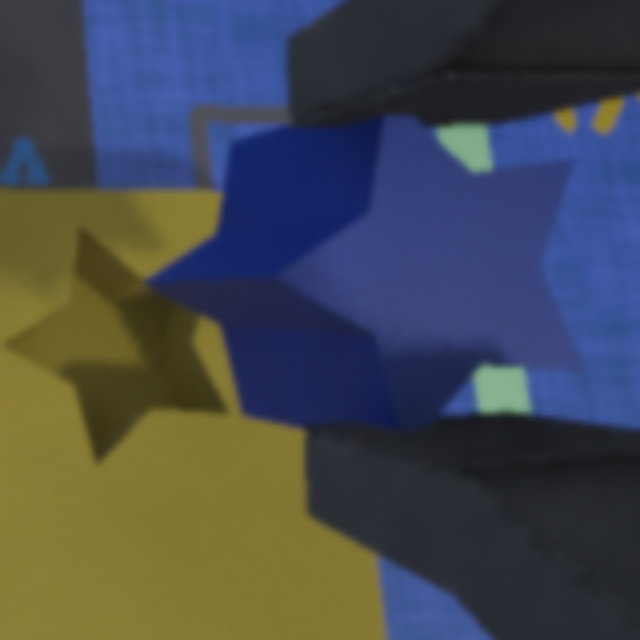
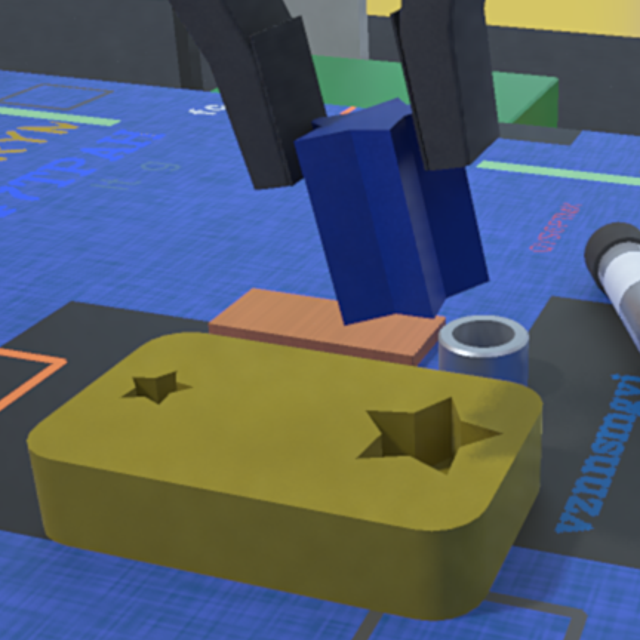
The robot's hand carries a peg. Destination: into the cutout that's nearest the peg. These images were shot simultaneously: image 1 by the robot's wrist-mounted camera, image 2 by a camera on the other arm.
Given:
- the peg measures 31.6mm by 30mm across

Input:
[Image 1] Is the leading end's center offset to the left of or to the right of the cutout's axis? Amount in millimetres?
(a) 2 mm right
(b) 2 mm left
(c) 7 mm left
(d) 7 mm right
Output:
d
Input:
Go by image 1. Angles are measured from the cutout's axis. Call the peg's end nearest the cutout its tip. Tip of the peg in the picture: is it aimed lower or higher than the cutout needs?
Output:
higher
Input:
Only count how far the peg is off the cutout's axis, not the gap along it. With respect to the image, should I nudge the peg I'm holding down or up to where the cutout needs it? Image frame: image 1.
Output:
down
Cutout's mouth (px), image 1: (126, 342)
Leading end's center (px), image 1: (277, 276)
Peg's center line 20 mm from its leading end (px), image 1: (356, 273)
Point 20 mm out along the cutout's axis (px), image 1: (170, 313)
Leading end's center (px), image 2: (411, 296)
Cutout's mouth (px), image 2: (425, 433)
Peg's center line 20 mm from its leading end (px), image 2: (389, 205)
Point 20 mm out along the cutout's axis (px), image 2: (423, 355)
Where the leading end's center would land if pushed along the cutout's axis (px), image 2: (415, 450)
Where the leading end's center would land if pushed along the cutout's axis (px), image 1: (174, 337)
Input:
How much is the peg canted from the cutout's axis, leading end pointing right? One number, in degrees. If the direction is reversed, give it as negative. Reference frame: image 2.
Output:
11.4
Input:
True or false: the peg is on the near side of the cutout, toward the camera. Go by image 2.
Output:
True
